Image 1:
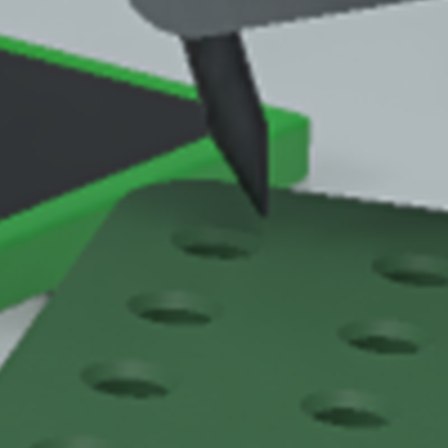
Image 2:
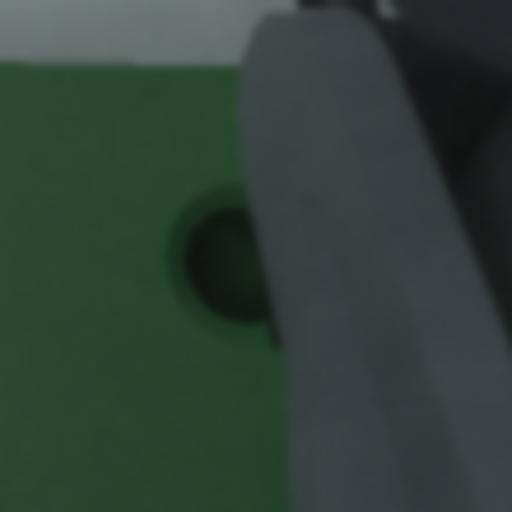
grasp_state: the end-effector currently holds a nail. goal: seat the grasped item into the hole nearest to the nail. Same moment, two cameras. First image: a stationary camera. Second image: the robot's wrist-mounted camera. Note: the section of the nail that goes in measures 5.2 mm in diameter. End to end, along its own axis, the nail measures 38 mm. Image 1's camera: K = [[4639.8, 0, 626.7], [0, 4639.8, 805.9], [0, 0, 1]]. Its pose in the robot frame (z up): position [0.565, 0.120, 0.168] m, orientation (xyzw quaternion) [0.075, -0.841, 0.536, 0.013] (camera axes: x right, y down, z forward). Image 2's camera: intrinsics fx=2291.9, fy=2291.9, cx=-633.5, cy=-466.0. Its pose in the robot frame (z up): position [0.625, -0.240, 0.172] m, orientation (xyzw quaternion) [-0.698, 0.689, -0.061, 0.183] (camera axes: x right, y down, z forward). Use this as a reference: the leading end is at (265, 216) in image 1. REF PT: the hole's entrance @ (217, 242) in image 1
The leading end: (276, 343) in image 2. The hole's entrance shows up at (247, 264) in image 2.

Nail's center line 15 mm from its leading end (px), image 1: (215, 51)
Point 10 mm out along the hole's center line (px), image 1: (224, 133)
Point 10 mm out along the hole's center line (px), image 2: (285, 256)
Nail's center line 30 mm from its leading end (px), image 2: (458, 55)
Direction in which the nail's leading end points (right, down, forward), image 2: [0.04, 0.67, 0.74]
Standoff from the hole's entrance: 2.8 mm
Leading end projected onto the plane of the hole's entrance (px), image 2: (266, 344)
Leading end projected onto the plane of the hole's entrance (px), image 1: (263, 246)

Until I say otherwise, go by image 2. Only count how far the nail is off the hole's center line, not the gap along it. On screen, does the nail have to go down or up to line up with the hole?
Up

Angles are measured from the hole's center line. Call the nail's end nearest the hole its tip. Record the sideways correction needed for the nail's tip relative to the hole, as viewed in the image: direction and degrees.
Right, 6.9°

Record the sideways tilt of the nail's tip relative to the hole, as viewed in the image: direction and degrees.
Left, 6.9°

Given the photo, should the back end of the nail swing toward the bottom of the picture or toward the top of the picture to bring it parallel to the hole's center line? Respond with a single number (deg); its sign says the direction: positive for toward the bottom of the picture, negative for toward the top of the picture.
22.1

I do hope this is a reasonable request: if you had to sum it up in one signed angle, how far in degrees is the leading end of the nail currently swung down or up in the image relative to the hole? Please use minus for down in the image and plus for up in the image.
-22.1°

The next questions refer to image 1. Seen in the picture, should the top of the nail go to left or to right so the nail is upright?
right
